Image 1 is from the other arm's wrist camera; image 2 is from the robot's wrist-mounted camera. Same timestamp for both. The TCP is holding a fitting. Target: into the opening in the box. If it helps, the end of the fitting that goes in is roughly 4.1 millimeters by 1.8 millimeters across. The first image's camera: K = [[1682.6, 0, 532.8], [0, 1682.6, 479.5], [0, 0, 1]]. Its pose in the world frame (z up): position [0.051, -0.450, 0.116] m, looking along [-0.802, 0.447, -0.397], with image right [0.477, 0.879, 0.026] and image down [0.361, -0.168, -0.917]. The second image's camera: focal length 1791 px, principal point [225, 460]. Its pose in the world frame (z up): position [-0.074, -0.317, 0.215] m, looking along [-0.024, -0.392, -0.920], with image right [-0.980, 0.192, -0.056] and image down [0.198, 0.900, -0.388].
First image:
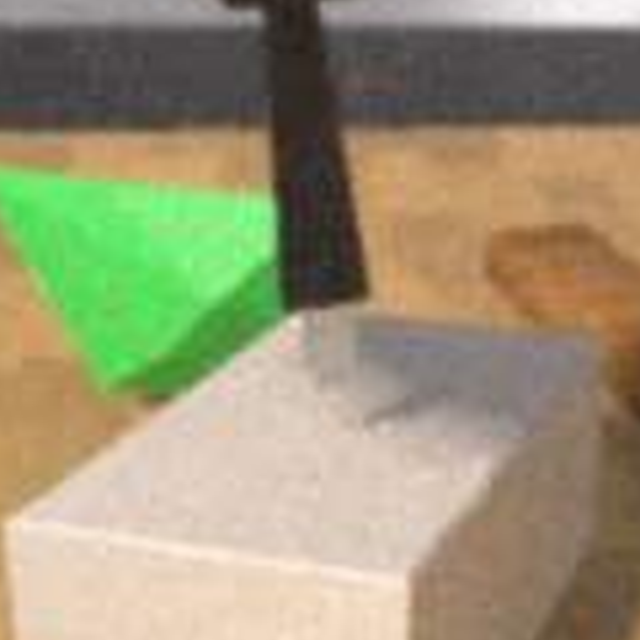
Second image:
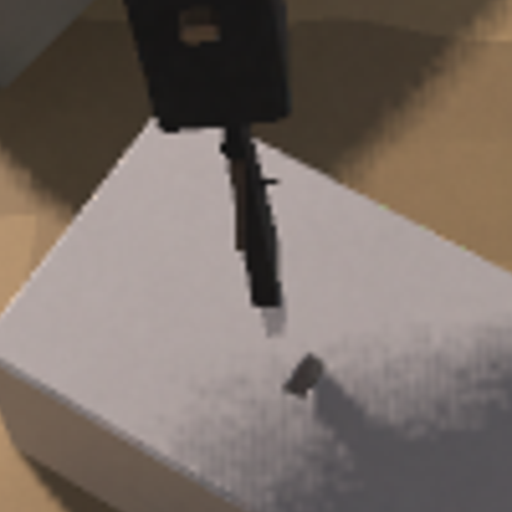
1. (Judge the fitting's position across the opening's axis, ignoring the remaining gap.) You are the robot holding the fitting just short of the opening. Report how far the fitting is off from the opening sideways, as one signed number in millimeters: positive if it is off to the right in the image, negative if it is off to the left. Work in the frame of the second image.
-2.6 mm
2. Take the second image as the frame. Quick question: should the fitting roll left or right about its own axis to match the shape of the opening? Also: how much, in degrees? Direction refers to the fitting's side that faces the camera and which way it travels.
Can't tell exactly from this view: somewhere between 53° left and 23° left. A closer look or another angle would help.
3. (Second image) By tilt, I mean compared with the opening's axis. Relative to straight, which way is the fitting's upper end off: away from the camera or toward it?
Its upper end is off away from the camera.
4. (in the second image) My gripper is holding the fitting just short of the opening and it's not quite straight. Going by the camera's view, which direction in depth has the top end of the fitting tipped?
Away from the camera
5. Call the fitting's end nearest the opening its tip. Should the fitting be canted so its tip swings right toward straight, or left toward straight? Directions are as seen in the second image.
Left
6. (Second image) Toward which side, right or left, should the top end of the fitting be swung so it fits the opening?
right
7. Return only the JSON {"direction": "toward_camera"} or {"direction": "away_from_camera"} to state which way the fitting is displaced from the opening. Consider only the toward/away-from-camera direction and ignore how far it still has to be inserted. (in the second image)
{"direction": "away_from_camera"}
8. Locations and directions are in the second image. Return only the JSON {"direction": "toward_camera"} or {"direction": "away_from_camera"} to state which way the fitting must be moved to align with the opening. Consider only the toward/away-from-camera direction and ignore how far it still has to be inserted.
{"direction": "toward_camera"}
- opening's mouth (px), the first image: [368, 424]
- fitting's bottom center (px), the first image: [335, 383]
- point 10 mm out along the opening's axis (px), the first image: [366, 324]
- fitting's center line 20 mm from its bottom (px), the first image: [310, 175]
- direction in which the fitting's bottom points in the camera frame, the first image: [0.05, 0.87, 0.50]
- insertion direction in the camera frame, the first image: [-0.03, 0.92, 0.40]
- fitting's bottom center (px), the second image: [275, 319]
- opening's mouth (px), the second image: [305, 376]
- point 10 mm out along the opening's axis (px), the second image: [304, 329]
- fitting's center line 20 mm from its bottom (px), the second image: [248, 192]
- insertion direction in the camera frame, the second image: [0.06, 0.39, 0.92]
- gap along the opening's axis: 5.4 mm
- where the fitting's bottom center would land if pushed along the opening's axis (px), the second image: [277, 344]
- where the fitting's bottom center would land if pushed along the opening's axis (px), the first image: [337, 438]
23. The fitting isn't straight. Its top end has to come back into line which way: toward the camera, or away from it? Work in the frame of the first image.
away
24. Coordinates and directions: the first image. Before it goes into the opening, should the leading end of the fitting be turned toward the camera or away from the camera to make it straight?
toward
